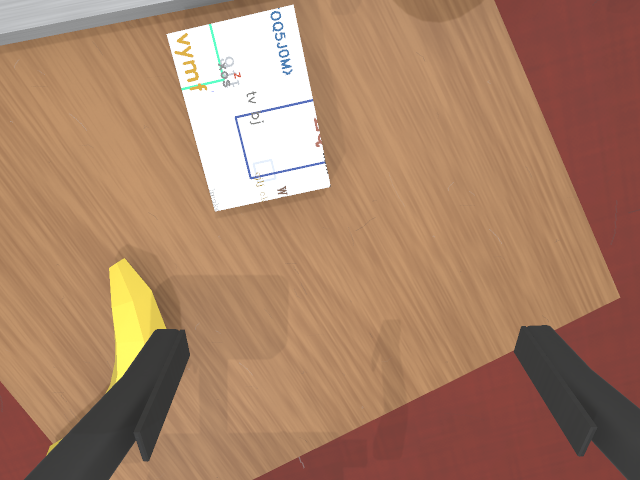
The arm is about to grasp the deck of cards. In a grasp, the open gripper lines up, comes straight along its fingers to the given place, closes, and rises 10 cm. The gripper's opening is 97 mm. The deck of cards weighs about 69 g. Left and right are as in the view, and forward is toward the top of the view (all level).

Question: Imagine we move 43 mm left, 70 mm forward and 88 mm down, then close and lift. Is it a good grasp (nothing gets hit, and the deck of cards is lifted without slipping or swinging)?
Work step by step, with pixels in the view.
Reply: Open fingertips: (146, 118) and (351, 117)
Their height above the table: 21 mm
Way in: clear.
Between the pads: nothing. They close 3 mm short of it.
Answer: No
